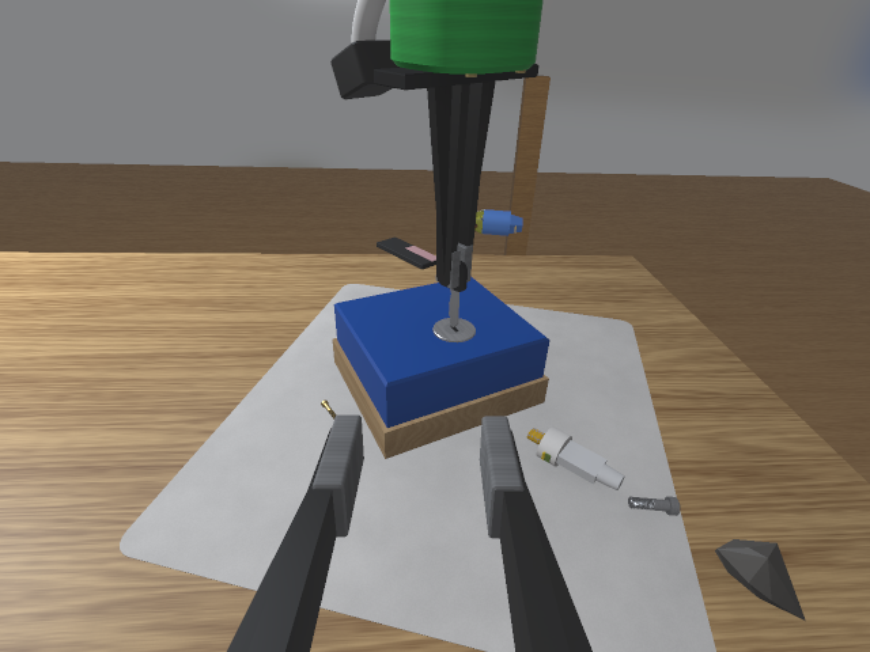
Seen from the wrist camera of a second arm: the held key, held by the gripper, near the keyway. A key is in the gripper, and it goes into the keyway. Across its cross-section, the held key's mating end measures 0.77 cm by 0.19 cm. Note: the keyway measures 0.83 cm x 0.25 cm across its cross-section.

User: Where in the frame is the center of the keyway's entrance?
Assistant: (454, 328)

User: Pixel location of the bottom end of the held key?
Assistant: (453, 326)

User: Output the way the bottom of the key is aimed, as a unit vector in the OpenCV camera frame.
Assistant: [-0.01, 0.91, 0.42]

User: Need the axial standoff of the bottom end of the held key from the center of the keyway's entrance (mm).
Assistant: 0.3 mm

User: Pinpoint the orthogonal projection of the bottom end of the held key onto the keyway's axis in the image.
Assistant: (454, 328)

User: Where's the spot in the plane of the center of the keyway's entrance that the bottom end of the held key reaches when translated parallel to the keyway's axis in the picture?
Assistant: (453, 326)

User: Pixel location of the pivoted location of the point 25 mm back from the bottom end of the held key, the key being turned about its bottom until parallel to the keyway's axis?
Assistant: (455, 292)

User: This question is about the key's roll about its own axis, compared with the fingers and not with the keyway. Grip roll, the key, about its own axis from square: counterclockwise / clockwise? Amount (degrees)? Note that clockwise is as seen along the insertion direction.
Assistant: Can't tell exactly from this view: probably between 36° clockwise and 14° counterclockwise. I'd look again from closer, or from another side.

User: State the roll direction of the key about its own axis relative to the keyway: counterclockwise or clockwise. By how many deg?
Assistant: Can't tell exactly from this view: somewhere between 3° clockwise and 46° counterclockwise. I'd look again from closer, or from another side.
